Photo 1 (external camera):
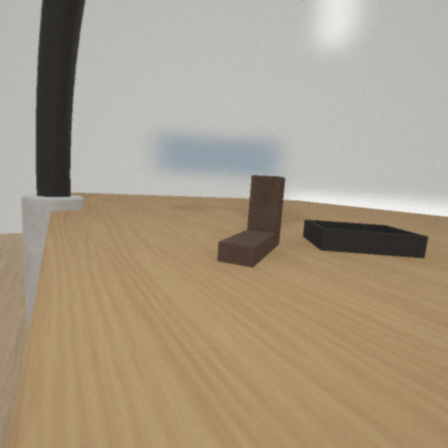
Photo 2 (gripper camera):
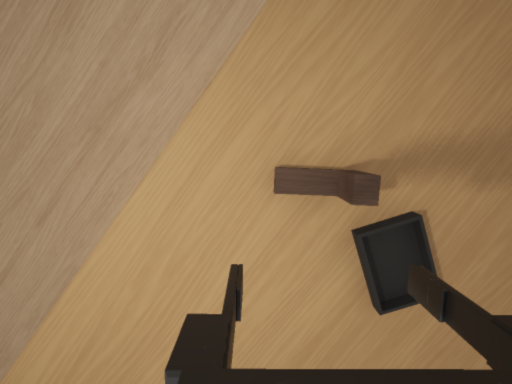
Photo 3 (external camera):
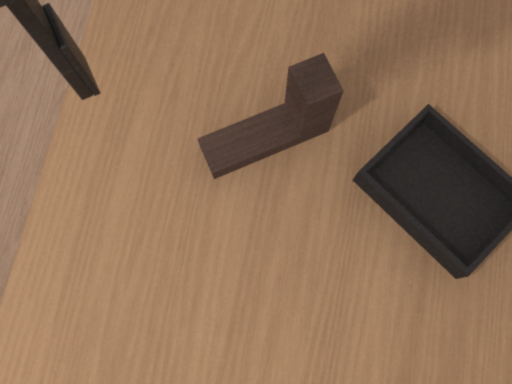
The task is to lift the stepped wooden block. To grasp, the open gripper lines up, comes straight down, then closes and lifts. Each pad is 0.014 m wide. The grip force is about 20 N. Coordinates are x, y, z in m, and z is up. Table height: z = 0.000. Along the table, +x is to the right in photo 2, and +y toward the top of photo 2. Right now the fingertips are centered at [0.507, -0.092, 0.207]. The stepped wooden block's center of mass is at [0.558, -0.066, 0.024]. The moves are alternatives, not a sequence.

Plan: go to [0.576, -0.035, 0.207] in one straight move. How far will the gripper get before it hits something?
All the way

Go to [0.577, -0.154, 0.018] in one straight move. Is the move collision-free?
Yes

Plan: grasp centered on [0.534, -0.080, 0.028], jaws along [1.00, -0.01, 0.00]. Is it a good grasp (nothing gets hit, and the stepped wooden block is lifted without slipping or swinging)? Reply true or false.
false

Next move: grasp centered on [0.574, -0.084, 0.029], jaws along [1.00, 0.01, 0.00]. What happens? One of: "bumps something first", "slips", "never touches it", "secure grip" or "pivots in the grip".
secure grip

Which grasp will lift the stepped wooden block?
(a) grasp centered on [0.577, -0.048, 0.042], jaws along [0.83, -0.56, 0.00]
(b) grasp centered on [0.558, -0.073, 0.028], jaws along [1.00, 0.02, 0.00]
(b)

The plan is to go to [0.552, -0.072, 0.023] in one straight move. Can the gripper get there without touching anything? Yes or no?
No

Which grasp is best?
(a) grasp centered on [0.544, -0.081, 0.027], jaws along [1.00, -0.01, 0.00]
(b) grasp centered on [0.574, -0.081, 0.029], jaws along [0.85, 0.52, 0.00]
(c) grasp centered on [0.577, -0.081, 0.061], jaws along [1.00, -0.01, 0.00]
(c)

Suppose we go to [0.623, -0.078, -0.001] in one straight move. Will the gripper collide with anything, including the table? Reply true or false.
true

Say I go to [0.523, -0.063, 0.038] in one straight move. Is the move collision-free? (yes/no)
no
